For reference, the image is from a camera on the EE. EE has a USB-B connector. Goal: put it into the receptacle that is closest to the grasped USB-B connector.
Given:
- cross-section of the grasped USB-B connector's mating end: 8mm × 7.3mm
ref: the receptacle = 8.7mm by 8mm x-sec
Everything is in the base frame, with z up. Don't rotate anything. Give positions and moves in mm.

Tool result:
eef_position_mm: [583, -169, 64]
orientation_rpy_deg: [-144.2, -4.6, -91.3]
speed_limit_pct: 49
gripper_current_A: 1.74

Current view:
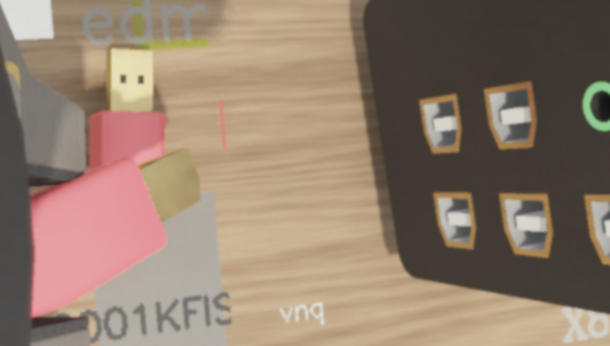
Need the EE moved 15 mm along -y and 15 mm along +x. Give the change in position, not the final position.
[15, -15, 0]
